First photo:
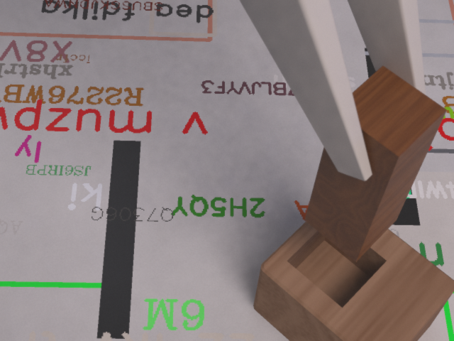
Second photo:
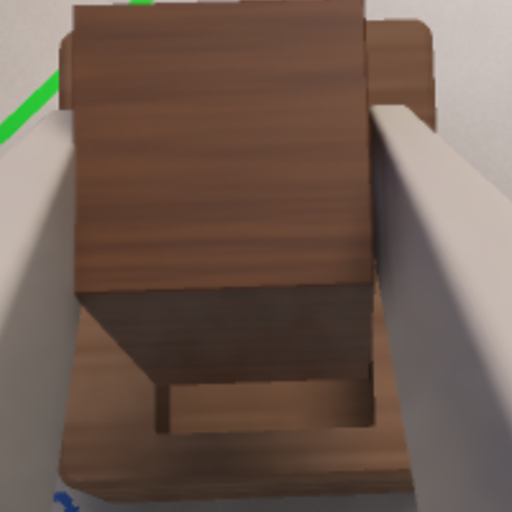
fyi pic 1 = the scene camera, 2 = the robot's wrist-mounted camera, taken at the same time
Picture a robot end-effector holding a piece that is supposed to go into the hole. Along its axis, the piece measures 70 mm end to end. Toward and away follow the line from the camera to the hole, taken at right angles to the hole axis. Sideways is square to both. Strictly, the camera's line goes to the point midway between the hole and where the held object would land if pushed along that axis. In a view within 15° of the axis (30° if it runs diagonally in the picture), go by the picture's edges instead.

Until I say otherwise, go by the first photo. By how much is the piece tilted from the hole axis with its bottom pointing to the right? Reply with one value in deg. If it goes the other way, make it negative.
0
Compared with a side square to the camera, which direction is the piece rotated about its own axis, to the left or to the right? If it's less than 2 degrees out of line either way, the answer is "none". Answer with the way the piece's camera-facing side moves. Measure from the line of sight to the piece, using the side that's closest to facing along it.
Left
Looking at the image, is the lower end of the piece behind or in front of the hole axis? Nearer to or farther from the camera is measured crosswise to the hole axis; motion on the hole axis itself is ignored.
In front
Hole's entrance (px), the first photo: (337, 260)
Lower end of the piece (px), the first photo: (350, 220)
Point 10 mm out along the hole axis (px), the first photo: (341, 249)
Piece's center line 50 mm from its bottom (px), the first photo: (377, 146)
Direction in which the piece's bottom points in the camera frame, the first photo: [-0.05, 0.54, 0.84]
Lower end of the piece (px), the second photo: (260, 277)
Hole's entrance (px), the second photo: (263, 321)
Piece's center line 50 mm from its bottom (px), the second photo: (235, 191)
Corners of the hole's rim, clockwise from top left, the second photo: (153, 218), (367, 211), (375, 426), (155, 434)
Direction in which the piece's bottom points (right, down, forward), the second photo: [-0.02, 0.24, 0.97]
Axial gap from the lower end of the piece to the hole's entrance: 36 mm
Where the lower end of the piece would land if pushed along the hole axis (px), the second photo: (273, 320)
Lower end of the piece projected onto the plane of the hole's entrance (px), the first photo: (335, 263)
